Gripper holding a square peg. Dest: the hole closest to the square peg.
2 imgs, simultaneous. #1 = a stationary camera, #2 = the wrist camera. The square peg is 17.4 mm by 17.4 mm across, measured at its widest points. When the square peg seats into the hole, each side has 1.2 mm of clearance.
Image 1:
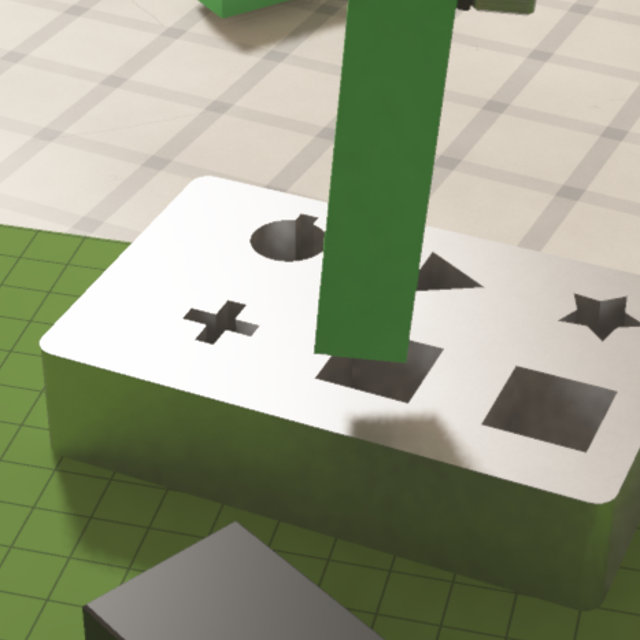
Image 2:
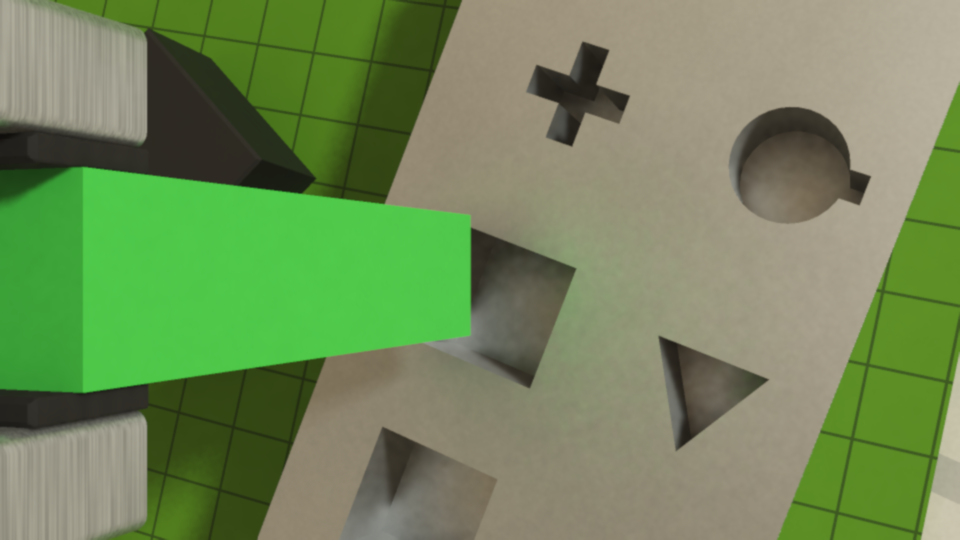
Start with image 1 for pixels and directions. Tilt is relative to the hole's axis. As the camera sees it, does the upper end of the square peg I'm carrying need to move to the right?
No
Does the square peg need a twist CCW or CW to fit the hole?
It needs a 21° twist CW.
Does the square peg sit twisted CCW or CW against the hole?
It sits twisted 21° CCW.
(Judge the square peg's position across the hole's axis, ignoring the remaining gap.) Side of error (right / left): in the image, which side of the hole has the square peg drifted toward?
Left
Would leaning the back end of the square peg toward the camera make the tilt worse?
Yes
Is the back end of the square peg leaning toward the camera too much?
Yes
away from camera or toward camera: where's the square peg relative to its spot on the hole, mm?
toward camera, 8.2 mm
